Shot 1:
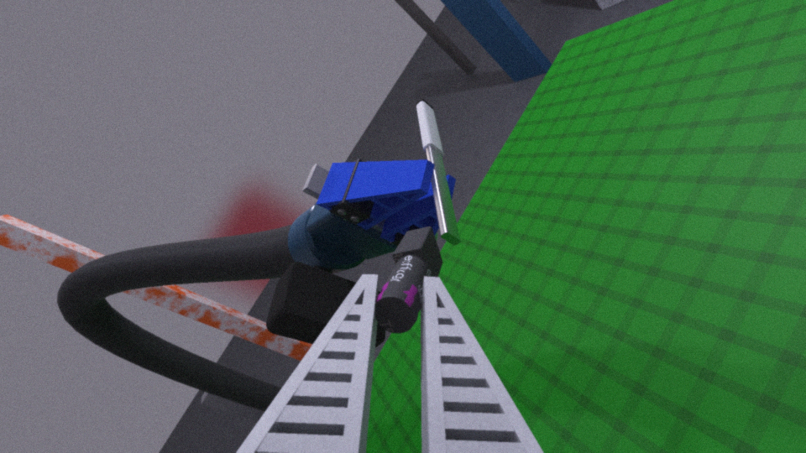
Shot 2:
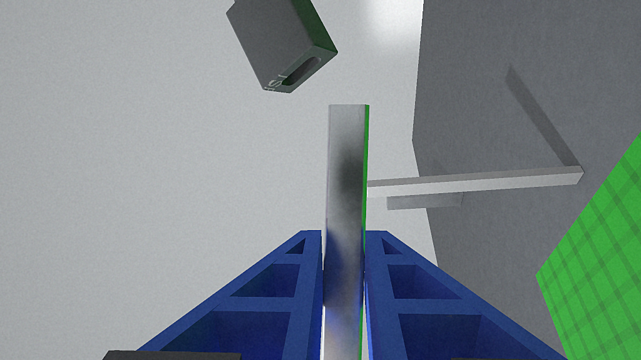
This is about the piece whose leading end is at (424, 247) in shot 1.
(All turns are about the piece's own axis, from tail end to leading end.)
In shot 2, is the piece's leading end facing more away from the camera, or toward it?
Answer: Toward

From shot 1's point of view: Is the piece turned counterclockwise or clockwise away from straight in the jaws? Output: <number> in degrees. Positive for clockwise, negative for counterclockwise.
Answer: -21

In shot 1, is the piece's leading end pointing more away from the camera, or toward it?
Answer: Away
